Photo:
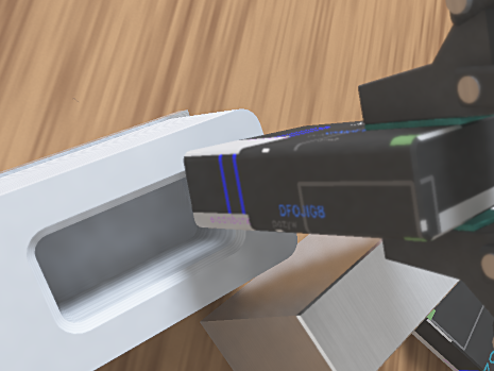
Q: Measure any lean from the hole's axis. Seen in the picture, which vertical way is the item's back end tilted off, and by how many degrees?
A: Up, 2°

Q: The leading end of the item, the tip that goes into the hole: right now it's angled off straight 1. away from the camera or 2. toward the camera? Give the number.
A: 2

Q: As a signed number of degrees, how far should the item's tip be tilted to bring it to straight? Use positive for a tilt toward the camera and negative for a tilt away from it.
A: -9°

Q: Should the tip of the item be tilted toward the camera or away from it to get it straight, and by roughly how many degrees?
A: Away from the camera, 9°

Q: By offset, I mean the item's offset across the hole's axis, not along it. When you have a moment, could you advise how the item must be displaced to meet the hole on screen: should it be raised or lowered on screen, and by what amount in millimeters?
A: Lowered, 20 mm

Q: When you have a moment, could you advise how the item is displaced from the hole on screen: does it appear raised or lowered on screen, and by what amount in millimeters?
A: Raised, 20 mm

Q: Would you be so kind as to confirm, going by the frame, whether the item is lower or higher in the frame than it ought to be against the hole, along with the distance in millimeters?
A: Higher, 20 mm

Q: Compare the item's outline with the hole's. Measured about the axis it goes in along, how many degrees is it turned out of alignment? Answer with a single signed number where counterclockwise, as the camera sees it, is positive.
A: -9 degrees

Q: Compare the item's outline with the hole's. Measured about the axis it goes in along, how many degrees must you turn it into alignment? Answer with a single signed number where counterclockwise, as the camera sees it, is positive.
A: +9 degrees

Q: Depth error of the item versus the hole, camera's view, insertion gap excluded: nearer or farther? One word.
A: farther

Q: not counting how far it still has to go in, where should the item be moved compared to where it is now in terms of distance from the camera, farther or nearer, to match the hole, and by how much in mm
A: nearer, 24 mm

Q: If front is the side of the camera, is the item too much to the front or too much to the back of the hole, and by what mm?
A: Too much to the back, 24 mm.
